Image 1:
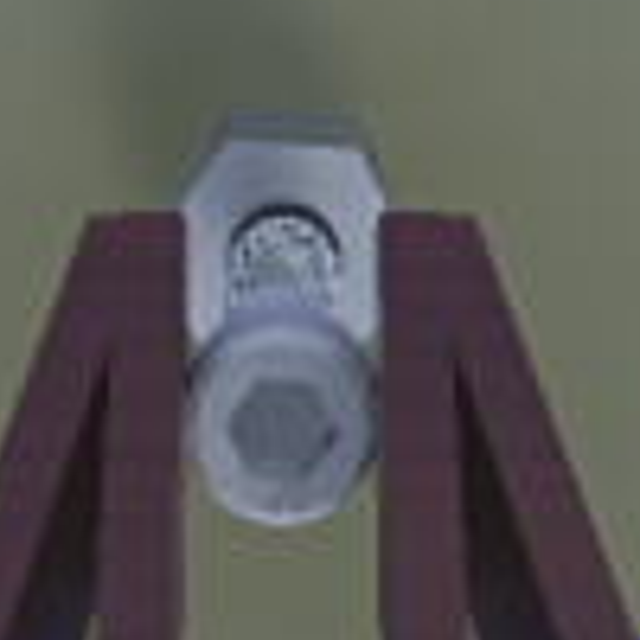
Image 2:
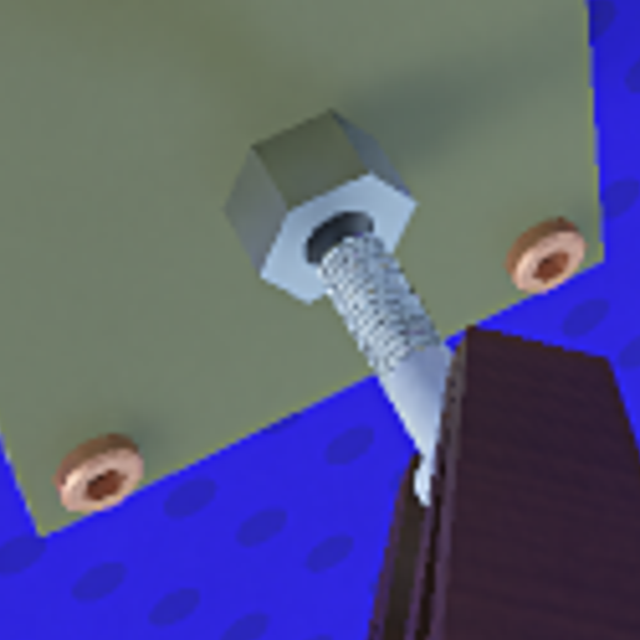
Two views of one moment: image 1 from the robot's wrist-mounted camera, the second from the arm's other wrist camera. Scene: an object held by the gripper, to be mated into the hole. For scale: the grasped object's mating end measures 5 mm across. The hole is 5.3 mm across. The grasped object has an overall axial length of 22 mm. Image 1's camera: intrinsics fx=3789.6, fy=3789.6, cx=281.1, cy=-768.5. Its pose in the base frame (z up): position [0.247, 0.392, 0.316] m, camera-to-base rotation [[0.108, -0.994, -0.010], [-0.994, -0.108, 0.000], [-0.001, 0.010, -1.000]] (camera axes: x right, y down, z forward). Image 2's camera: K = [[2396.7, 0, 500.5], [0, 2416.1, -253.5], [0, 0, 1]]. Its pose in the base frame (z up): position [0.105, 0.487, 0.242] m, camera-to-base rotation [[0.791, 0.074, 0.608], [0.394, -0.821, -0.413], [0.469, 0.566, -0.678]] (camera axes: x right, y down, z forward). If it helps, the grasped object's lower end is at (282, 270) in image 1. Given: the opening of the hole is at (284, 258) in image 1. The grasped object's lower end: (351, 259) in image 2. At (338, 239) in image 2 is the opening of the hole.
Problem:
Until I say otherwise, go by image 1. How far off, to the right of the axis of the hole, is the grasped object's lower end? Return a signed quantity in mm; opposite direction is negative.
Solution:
-0.1
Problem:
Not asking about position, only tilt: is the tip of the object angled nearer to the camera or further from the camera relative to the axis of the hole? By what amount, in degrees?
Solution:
0.2 degrees nearer
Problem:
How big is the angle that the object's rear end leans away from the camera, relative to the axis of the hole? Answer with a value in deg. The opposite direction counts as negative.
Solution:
0.2
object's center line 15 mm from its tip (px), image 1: (281, 376)
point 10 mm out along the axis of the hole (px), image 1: (284, 323)
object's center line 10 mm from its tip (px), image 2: (416, 368)
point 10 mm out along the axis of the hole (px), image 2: (402, 346)
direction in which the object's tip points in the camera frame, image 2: [-0.47, -0.56, 0.68]
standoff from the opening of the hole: 2.0 mm
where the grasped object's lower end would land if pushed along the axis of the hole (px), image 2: (339, 238)
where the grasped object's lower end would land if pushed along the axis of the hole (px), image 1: (282, 258)
